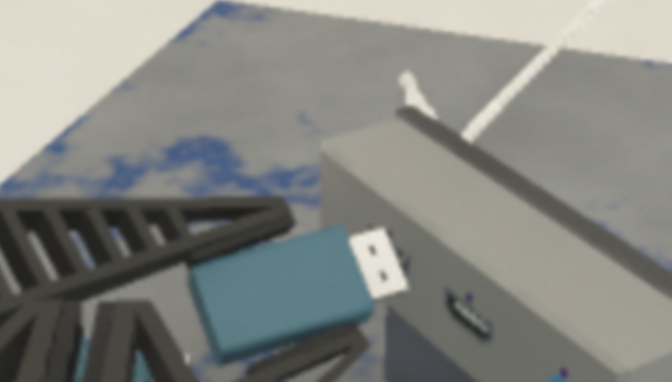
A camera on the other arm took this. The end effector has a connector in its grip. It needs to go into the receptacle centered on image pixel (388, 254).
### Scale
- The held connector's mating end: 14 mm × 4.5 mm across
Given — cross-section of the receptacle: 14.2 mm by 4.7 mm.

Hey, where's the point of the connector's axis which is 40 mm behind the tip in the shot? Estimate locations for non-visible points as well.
(215, 313)

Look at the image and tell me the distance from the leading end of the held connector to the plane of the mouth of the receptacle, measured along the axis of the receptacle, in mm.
6.8 mm

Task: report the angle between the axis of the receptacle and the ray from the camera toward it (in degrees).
60°

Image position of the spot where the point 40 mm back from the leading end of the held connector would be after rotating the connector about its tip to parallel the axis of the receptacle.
(226, 320)

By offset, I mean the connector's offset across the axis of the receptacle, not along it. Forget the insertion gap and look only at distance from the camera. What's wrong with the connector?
Too close to the camera.

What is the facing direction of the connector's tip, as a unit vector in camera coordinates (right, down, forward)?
[0.93, -0.28, 0.23]

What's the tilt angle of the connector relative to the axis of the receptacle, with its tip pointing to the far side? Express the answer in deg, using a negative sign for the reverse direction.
-9

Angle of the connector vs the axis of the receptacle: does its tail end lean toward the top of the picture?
Yes

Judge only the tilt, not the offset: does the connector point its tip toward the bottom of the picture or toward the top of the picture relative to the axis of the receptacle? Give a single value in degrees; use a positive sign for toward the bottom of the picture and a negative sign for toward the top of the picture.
+3

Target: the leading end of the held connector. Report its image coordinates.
(394, 261)

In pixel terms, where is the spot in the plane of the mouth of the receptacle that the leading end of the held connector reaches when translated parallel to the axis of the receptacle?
(420, 252)

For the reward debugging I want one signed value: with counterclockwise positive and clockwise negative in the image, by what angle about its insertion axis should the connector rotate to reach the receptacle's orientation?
35°

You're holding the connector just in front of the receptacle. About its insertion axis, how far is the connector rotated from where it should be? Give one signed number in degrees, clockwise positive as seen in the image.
+35°
